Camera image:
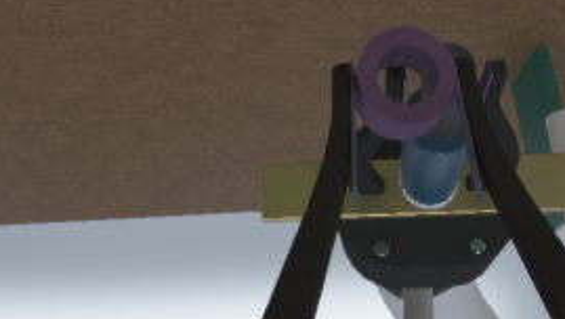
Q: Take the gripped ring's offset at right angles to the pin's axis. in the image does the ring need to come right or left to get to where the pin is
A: right
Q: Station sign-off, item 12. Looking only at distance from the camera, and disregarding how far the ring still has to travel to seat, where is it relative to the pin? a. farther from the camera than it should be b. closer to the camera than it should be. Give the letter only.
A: b
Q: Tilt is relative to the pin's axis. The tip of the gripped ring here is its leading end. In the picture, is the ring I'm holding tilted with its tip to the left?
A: Yes
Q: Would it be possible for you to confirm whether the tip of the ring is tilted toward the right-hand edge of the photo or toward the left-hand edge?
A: It is tilted toward the left-hand edge.
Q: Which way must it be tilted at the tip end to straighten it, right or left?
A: right
